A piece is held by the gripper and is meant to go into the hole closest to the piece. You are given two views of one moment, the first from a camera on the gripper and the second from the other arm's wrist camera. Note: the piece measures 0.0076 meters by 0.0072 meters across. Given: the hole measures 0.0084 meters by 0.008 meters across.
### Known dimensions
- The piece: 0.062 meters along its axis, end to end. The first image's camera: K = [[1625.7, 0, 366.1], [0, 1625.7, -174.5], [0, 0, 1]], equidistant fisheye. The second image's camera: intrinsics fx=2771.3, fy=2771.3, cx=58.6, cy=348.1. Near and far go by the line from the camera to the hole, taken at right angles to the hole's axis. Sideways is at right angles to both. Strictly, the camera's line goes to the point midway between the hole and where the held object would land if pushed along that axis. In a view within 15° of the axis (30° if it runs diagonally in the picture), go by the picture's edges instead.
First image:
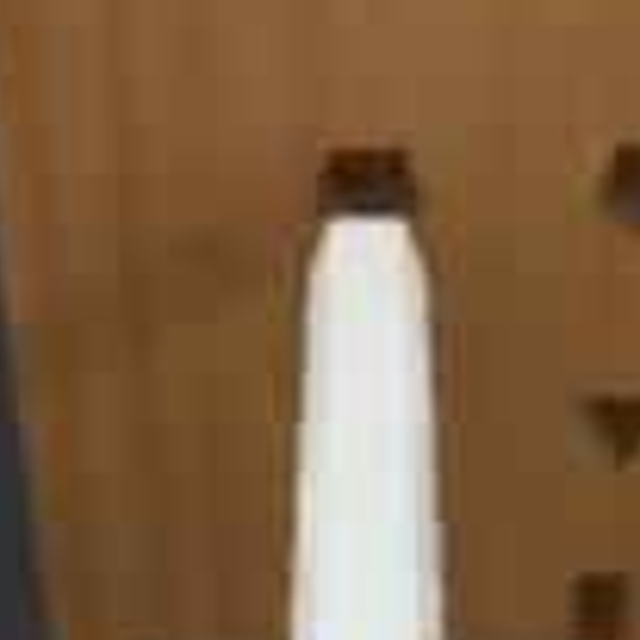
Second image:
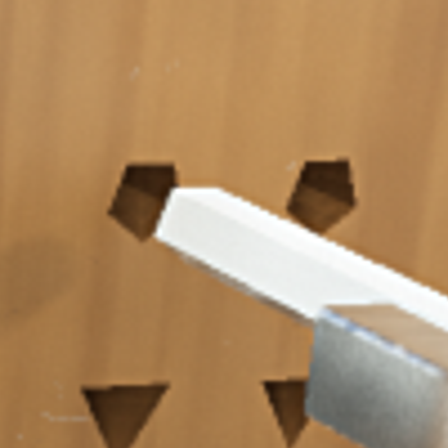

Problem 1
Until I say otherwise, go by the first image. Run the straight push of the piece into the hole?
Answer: Yes. It's lined up and straight, so guide it straight in.
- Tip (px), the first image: [367, 259]
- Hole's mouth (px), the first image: [367, 191]
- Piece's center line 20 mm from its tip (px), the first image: [367, 456]
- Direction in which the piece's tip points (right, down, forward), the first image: [0.00, -0.33, 0.94]
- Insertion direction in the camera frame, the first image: [0.00, -0.33, 0.95]
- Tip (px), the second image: [190, 222]
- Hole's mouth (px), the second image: [147, 198]
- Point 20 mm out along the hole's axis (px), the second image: [254, 252]
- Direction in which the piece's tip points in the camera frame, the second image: [-0.46, -0.29, 0.84]
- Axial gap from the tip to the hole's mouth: 8.5 mm
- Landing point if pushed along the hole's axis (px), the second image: [146, 200]
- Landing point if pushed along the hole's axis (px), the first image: [367, 193]
